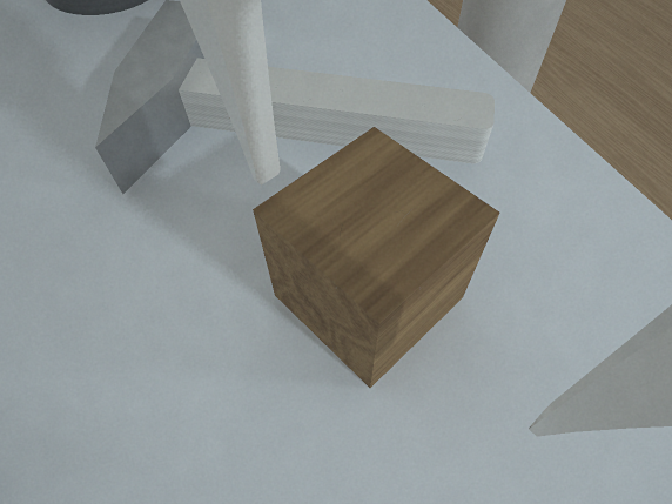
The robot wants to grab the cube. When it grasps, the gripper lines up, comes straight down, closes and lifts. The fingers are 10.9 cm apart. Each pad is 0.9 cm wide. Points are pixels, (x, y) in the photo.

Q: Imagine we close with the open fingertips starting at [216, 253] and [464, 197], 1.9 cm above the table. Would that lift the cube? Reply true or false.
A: false
